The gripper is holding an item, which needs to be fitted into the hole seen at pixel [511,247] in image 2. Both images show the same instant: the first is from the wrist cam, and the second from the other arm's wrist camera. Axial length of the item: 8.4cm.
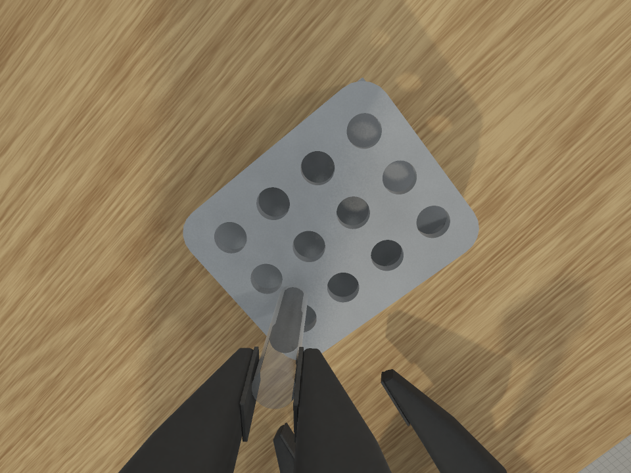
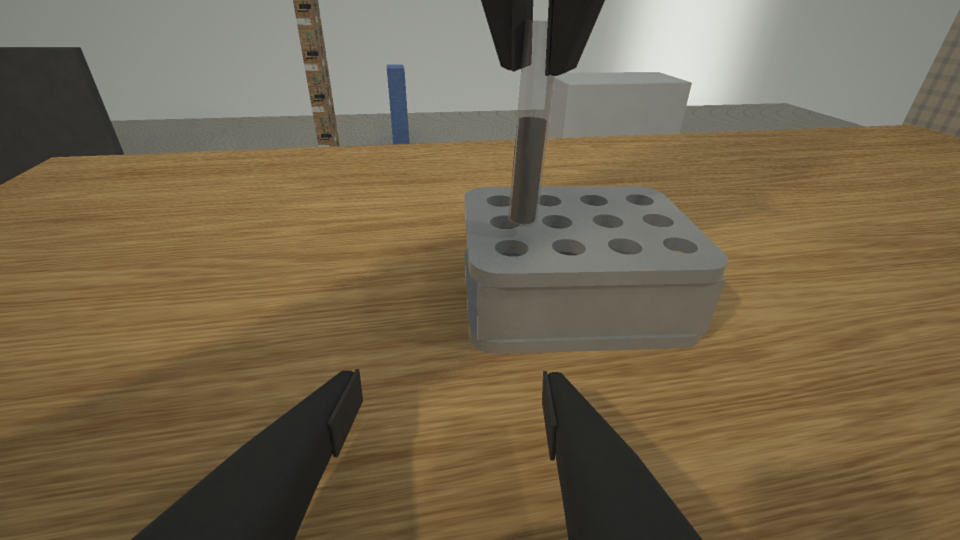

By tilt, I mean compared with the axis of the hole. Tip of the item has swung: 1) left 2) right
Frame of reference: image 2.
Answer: 1

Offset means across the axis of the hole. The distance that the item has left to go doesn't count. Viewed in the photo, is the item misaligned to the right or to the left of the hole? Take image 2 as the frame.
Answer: Right

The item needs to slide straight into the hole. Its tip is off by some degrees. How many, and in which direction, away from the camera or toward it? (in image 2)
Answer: 3 degrees, toward the camera.

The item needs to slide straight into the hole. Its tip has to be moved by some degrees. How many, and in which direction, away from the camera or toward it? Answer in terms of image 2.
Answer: 3 degrees, away from the camera.

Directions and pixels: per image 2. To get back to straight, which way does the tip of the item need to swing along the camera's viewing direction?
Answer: Away from the camera

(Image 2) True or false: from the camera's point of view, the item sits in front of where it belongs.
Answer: False
